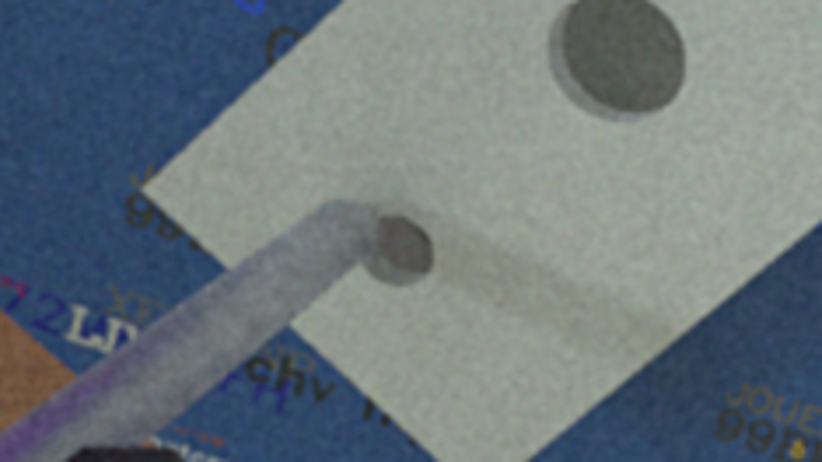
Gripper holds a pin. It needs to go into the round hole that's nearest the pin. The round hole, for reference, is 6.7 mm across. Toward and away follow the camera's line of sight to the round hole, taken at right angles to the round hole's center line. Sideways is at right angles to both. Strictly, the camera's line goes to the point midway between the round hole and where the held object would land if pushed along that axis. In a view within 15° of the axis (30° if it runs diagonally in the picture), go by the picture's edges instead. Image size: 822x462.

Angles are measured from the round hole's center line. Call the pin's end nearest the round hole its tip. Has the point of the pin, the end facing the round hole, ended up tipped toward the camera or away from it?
Away from it
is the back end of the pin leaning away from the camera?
no
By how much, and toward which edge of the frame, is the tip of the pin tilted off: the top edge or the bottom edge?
3° toward the top edge
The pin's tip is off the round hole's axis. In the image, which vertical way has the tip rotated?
Up
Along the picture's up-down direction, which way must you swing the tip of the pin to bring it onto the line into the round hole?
Downward
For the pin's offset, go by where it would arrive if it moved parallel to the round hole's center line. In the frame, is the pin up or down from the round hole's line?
It's up from the line in the frame.
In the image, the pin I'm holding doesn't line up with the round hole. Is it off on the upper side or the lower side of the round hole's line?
upper
